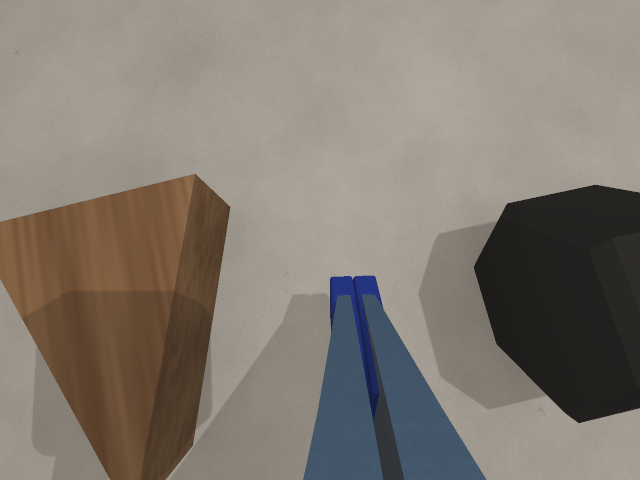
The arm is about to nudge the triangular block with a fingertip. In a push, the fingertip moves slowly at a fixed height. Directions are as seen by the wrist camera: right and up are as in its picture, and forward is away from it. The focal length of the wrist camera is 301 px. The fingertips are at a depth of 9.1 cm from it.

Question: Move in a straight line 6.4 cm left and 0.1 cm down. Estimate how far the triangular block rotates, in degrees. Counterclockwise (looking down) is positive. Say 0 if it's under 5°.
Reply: 0
